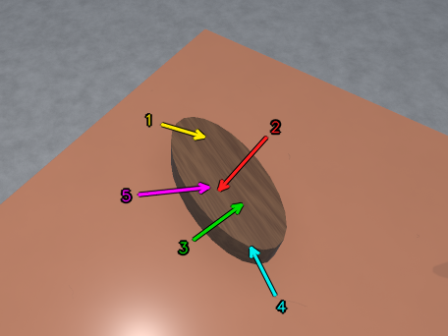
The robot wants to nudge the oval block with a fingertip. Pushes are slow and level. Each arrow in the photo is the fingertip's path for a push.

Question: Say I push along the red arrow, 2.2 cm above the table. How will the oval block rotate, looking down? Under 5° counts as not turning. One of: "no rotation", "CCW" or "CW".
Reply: no rotation
